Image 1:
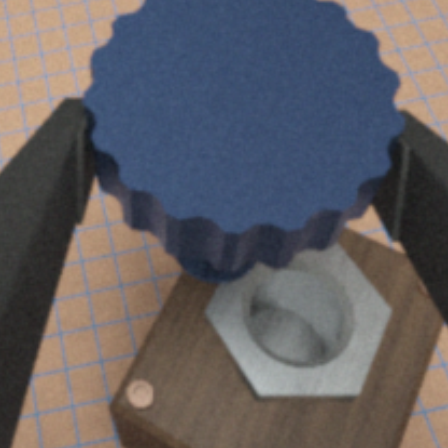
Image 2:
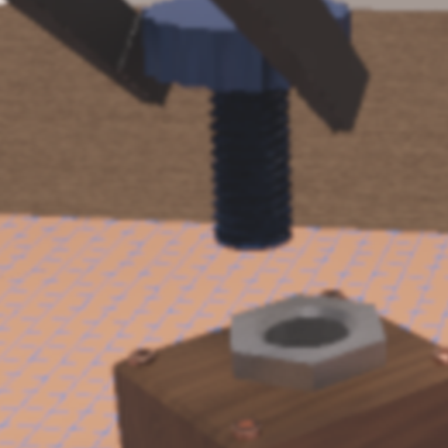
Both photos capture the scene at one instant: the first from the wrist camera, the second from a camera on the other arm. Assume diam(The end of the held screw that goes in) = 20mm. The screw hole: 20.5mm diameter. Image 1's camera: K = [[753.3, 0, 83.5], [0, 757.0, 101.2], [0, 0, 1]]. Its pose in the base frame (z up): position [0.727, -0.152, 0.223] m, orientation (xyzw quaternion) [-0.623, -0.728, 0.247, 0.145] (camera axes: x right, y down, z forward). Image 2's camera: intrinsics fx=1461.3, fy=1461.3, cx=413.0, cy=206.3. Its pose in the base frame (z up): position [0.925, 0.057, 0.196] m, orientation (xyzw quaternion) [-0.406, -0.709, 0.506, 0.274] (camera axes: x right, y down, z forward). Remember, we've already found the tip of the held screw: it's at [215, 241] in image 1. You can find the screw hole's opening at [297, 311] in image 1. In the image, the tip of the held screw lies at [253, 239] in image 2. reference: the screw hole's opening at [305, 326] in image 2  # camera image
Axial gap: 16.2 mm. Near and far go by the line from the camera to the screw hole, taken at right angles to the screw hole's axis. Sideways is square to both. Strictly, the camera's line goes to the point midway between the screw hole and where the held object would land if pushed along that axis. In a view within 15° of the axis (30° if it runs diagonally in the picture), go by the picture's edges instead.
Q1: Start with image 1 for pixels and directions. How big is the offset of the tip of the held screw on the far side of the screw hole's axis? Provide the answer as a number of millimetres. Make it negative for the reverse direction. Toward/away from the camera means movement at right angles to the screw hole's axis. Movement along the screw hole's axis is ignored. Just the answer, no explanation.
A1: +3
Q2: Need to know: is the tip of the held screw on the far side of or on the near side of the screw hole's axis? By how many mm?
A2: 3 mm to the far side
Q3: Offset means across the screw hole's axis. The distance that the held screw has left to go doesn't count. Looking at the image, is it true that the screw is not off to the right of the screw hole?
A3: Yes
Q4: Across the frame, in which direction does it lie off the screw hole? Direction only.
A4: left
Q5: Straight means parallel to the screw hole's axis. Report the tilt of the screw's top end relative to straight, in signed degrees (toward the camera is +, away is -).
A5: -2°
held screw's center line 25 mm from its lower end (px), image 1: [224, 186]
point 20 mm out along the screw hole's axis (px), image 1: [311, 280]
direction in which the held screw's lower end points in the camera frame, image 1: [0.08, 0.57, 0.82]
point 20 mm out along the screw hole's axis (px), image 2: [301, 247]
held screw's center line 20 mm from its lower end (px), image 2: [251, 160]
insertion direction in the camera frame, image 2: [0.02, 0.94, 0.34]
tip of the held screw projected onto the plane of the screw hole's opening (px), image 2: [257, 300]
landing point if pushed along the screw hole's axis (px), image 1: [211, 268]
